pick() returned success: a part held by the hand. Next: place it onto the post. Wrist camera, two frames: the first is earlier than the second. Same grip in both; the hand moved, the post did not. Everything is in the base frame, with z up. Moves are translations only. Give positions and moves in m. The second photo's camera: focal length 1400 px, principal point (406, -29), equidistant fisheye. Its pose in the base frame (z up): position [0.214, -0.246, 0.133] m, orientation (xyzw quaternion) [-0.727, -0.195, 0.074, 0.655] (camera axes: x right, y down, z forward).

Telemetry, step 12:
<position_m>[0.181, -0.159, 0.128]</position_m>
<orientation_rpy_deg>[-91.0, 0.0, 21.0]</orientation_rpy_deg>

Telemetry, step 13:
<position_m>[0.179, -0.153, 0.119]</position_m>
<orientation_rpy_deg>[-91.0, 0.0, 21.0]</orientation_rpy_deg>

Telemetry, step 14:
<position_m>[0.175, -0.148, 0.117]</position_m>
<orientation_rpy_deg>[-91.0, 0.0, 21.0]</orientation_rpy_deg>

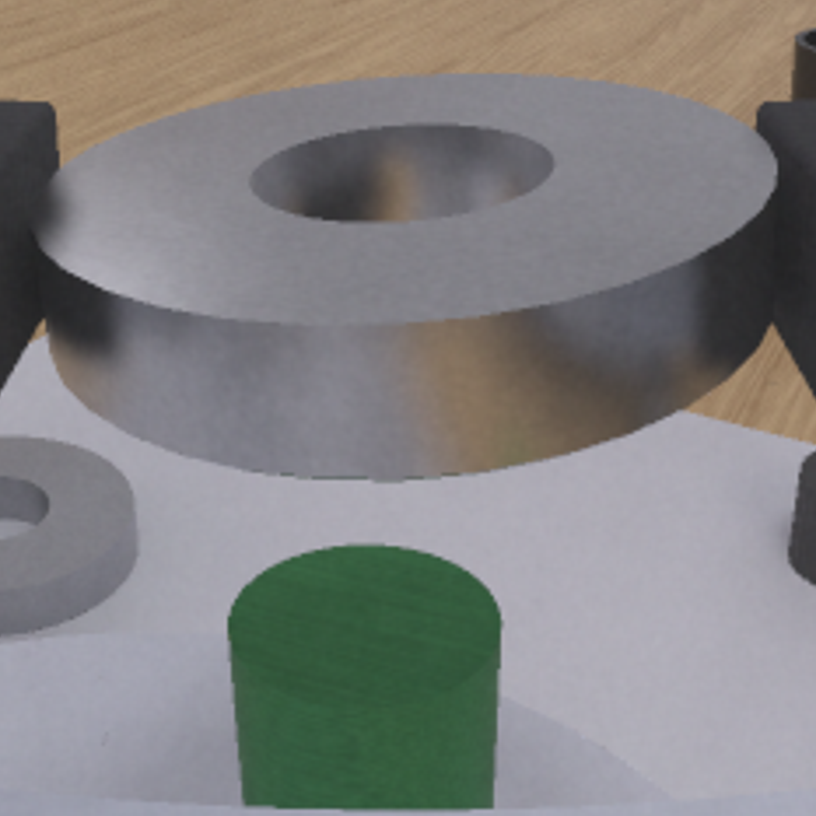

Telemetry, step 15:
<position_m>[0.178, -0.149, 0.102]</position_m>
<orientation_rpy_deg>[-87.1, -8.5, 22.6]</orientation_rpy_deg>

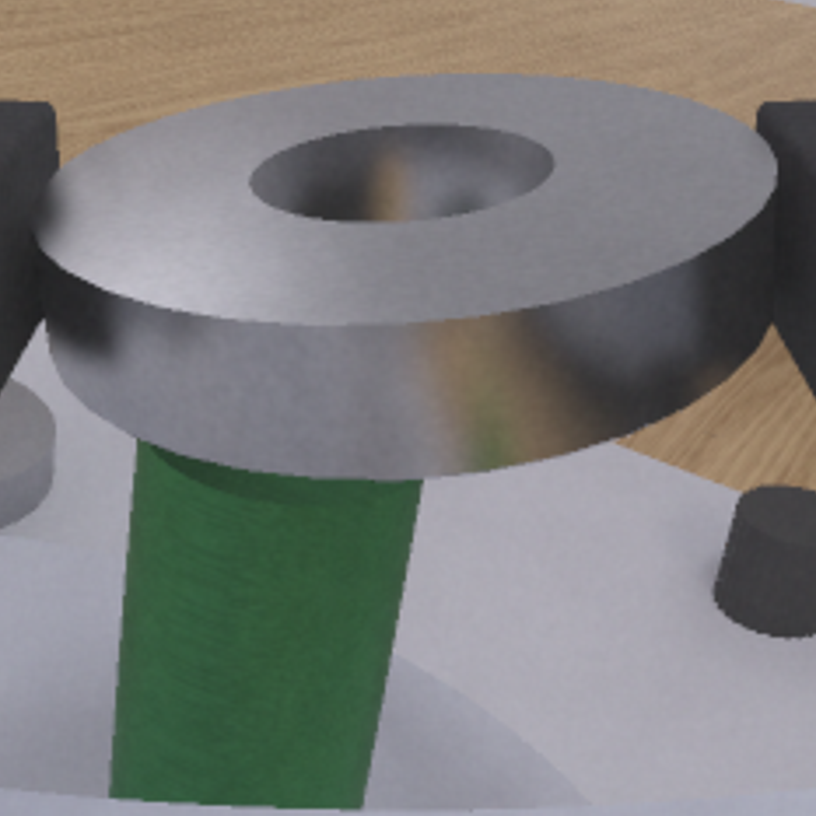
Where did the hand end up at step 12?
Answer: [0.181, -0.159, 0.128]

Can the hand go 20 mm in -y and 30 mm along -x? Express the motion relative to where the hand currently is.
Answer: [-0.030, -0.020, 0.000]
